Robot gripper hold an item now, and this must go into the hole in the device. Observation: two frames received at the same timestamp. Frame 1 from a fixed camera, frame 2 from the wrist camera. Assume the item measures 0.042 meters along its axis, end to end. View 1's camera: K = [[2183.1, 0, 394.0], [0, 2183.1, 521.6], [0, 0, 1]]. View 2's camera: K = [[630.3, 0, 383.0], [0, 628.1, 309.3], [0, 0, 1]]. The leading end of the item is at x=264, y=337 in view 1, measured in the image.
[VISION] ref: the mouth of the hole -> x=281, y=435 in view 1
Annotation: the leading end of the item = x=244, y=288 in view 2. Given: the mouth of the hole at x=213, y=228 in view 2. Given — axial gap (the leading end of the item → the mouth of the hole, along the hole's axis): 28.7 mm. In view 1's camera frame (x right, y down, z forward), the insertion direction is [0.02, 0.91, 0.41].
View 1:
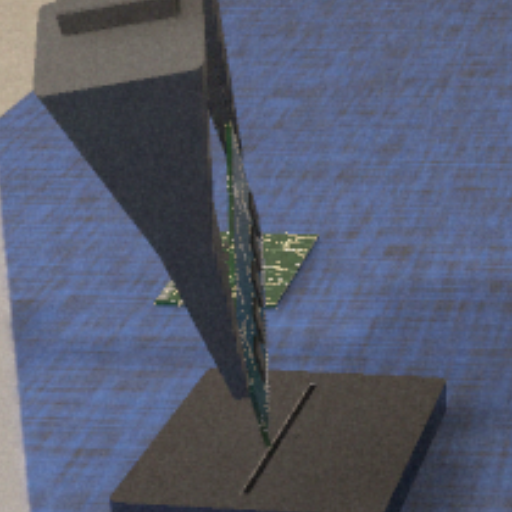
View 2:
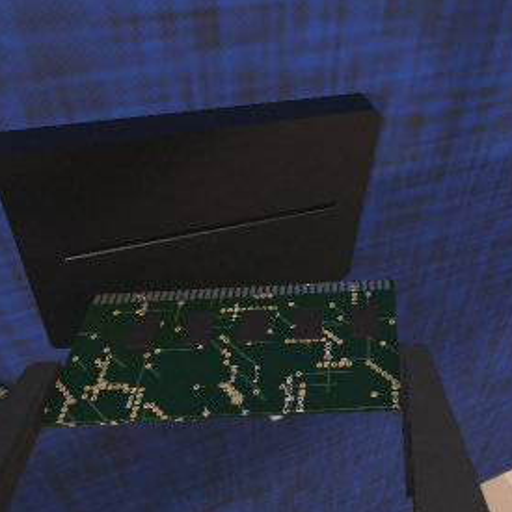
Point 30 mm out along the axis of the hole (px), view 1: x=276, y=332
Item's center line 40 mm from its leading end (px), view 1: x=232, y=229
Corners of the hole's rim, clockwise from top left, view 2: x=71, y=253, x=332, y=203, x=331, y=208, x=72, y=258
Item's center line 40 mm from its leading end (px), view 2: x=221, y=409
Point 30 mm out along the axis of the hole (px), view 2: x=248, y=299
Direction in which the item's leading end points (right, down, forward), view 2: [-0.03, -0.71, 0.70]
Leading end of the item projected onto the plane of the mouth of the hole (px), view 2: x=211, y=220
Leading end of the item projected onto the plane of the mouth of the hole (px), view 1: x=269, y=435
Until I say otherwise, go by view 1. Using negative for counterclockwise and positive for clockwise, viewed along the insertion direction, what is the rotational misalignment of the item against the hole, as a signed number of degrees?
-12°
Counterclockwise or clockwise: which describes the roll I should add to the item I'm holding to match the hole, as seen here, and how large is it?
Clockwise, 12°.
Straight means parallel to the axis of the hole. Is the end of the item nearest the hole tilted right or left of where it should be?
right
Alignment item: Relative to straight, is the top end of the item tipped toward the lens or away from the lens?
The top end is tipped 25° toward the lens.
